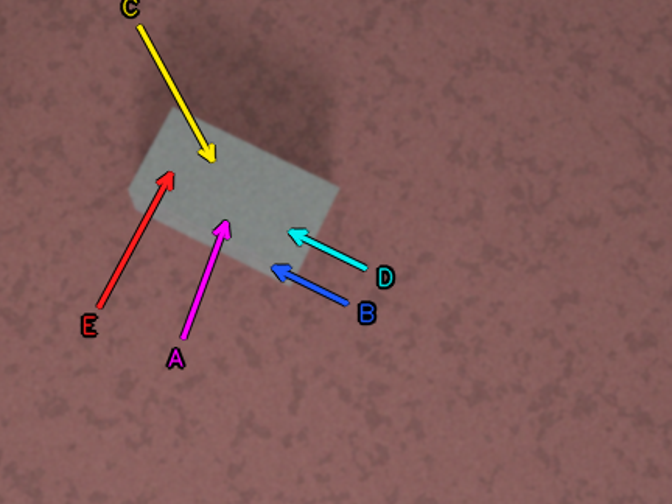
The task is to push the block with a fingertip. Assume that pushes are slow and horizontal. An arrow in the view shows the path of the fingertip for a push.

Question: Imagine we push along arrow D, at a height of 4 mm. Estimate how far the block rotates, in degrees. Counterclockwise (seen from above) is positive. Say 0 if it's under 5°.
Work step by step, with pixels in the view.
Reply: The push goes from (364, 268) to (291, 232).
In the view, it goes mostly left.
The center of mass is at (233, 199). Projected to the push's height, it's at (233, 205).
The push's line passes through the center of mass.
Pushing left, through the center of mass, slides it with almost no turn.
Answer: 0
